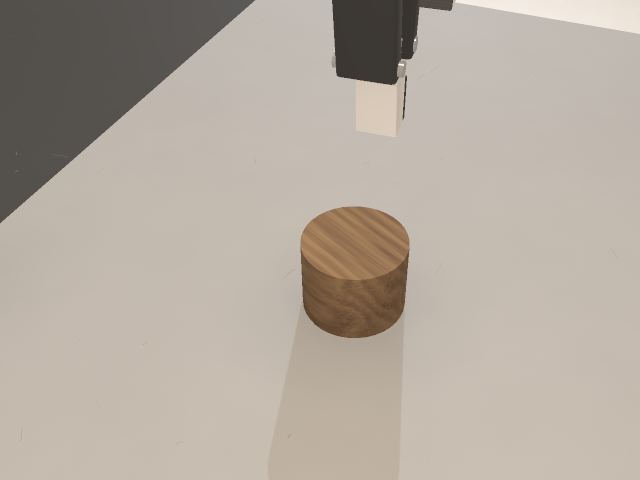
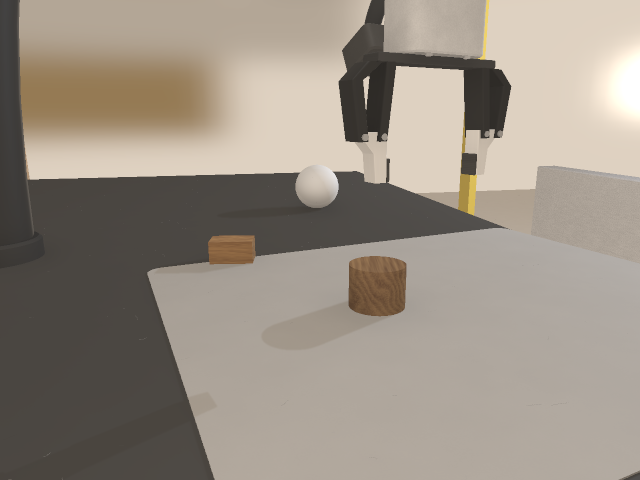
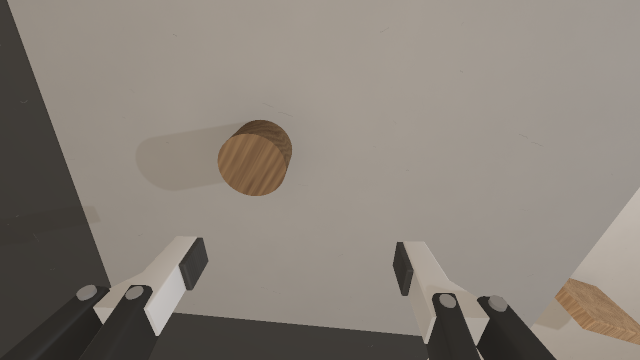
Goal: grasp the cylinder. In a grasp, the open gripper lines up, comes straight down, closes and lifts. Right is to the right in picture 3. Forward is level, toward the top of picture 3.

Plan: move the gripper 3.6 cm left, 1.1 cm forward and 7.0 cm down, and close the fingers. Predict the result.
It's held firmly, and lifts cleanly.

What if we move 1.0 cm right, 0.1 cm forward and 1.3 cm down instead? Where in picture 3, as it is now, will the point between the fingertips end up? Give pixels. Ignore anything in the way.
(324, 231)

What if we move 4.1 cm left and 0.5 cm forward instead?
(201, 241)
